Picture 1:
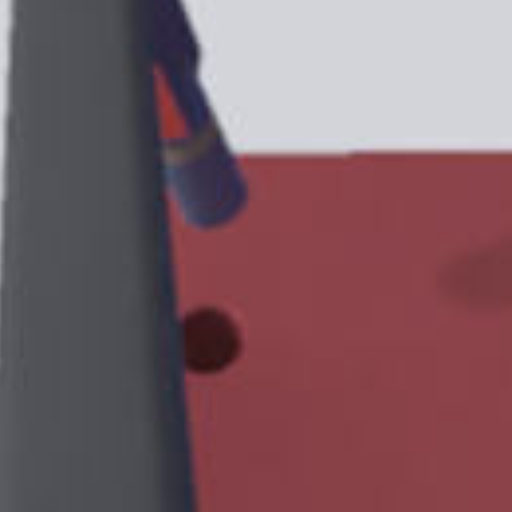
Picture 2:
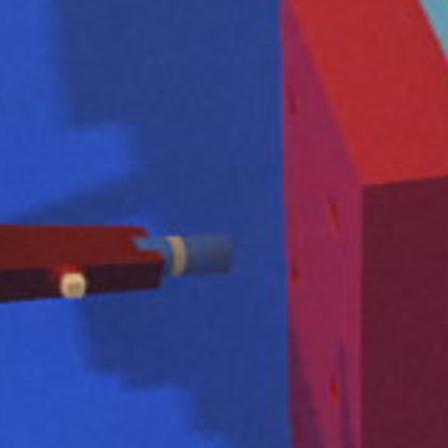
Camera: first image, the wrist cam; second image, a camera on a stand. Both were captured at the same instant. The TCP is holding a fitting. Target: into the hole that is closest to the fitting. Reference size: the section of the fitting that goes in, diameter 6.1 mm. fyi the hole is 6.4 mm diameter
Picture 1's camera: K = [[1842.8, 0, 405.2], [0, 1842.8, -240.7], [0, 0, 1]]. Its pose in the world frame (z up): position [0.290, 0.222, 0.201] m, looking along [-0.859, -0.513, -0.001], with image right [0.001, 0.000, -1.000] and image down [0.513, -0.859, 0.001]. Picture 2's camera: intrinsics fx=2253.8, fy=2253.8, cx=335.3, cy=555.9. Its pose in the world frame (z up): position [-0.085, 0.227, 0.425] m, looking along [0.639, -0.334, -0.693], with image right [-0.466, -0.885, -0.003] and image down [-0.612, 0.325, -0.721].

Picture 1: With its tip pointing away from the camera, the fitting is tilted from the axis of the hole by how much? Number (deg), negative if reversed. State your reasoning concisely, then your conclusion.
If it were straight, the fitting would be seen about 31° from end-on
It's seen about 48° from end-on
Its rear end leans 48 - 31 = 17° away from the camera, so its tip points toward the camera
So: -17
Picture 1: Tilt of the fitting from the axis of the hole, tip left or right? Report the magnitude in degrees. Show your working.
Tip at (216, 203)
10 mm back along its center line: (178, 120)
If it were straight, that would be at (207, 139)
The difference has a component of 26.0 px left
At about 12.41 px/mm, that's 26.0 / 12.41 = 2.1 mm
Its rear end leans asin(2.1 / 10) = 12° that way, so its tip points right
So: 12 degrees right
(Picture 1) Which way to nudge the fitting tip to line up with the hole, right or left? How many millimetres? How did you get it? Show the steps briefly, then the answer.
Tip at (216, 203), hole at (208, 339)
Gap along the axis ≈ 18.0 mm
Pushed straight in, it lands at (231, 304)
Its miss has a component of 28.2 px right
Scale that way ≈ 11.08 px/mm
Offset = 28.2 / 11.08 = 2.5 mm
So: 2.5 mm left
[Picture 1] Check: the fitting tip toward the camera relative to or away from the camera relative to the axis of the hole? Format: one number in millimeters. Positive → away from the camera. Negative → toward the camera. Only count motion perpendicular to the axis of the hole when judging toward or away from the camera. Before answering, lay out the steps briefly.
Picture 1: tip at (216, 203), hole at (208, 339)
Picture 2: tip at (225, 254), hole at (333, 216)
Let g be the gap along the axis, d the offset away from picture 1's camera, and s the offset to the right in picture 1
s ≈ 2.5 mm
In picture 1 it looks 10.7 mm out along the axis: 0.45 g + 0.89 d - 0.01 s = 10.7
In picture 2 it looks 17.5 mm out along the axis: 0.99 g - 0.16 d + 0.07 s = 17.5
Solving: g = 18.0 mm, d = 3.0 mm
So: 3.0
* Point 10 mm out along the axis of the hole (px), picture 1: (199, 286)
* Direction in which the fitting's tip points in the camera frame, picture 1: [0.26, 0.81, 0.53]
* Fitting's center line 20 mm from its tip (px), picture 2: (106, 259)
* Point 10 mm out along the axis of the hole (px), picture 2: (271, 225)
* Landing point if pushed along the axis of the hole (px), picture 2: (338, 239)
